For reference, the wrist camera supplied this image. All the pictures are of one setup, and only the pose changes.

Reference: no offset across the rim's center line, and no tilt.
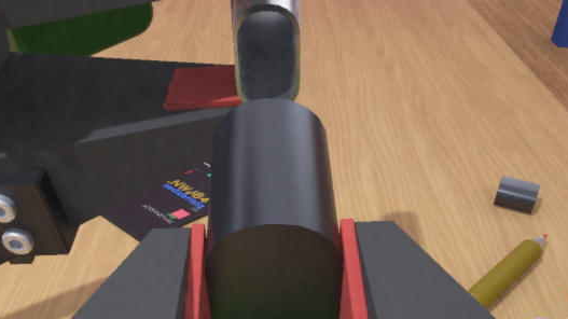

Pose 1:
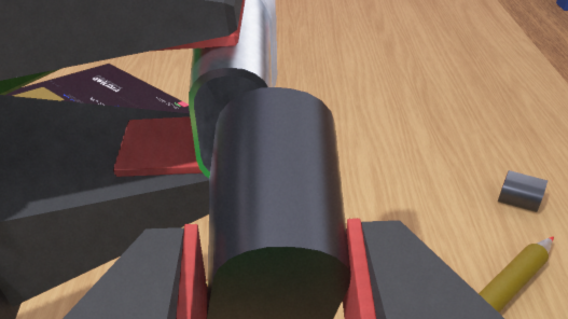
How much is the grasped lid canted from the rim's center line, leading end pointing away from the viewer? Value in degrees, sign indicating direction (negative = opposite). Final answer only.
-8
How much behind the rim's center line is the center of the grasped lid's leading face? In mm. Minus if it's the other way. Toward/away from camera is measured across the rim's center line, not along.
1.2
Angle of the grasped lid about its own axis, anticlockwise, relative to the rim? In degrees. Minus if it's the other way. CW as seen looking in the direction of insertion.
-10

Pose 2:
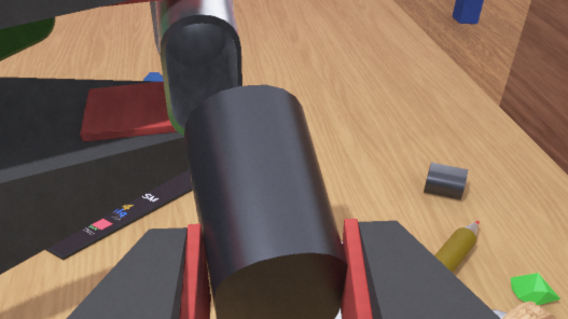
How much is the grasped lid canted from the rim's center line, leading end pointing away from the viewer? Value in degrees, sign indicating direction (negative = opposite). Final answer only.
-14
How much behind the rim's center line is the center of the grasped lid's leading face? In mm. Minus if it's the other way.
3.1
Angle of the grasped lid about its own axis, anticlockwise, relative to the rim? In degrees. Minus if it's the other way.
2

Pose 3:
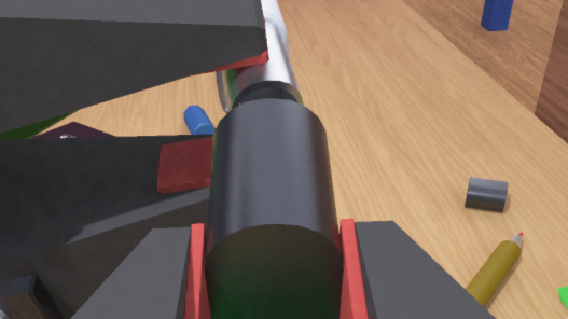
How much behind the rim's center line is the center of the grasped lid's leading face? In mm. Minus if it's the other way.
-3.1
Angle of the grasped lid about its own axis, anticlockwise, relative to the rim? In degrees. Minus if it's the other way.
-2

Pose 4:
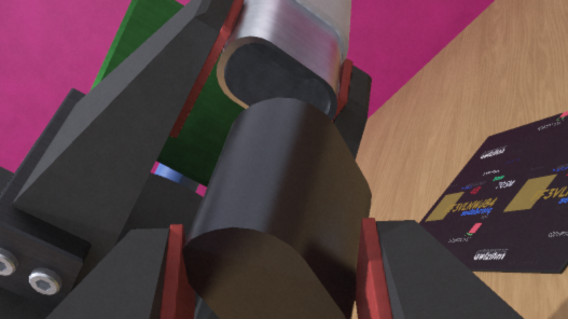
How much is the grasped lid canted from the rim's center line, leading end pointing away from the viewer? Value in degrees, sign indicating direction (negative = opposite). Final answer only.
-8
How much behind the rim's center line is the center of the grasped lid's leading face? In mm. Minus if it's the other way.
2.7
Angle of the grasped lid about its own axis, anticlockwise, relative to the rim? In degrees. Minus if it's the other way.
-27

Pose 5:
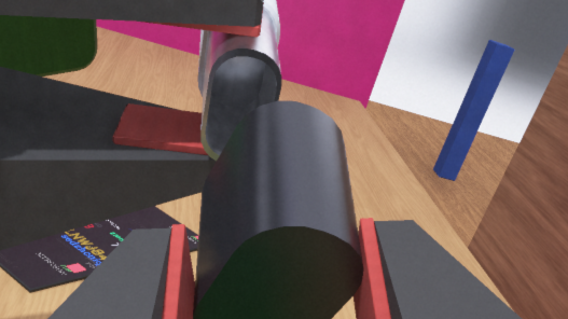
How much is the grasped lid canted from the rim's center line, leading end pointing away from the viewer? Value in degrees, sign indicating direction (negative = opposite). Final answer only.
-6
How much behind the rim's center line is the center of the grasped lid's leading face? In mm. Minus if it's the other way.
1.5
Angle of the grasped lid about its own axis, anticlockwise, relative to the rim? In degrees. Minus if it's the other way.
-16

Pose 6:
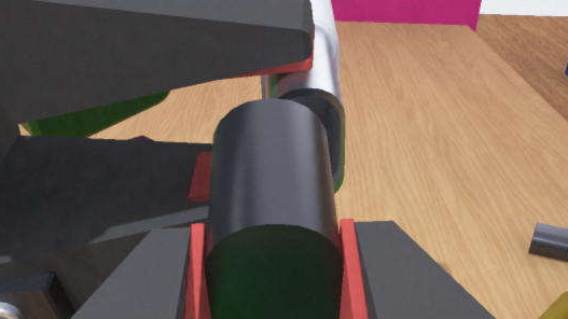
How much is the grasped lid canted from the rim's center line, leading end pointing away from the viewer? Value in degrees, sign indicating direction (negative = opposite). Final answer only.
-3
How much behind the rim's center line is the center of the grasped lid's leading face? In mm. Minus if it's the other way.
-0.5
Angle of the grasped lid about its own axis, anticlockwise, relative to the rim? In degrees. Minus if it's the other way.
-2

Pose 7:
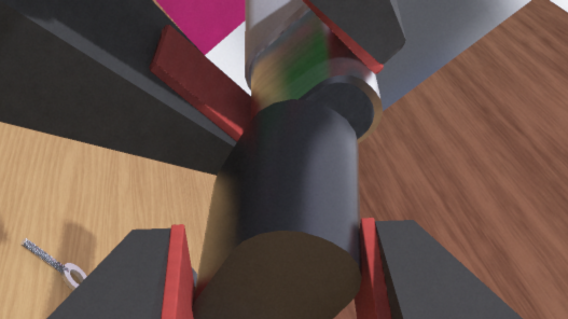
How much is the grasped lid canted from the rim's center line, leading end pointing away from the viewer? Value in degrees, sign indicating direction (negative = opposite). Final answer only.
-1
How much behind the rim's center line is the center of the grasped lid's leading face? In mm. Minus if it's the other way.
3.3
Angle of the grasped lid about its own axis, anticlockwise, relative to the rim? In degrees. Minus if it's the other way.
20
